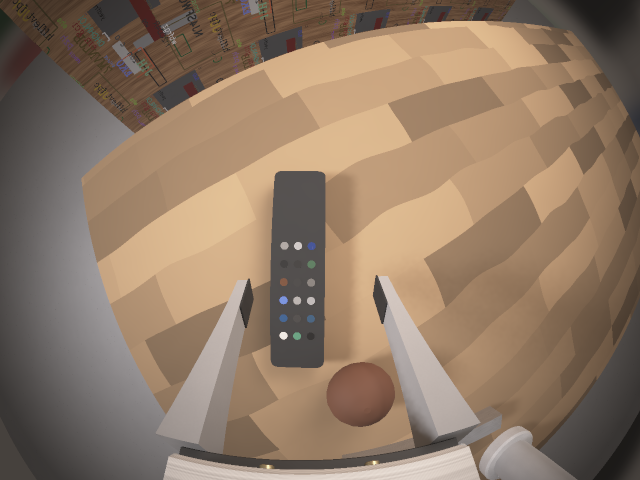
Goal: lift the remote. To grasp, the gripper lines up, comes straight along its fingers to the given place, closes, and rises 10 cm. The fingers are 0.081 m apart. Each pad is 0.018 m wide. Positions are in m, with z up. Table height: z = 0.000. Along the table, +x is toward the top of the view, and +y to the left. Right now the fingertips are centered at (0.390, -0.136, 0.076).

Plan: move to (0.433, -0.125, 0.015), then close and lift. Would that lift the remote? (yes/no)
yes
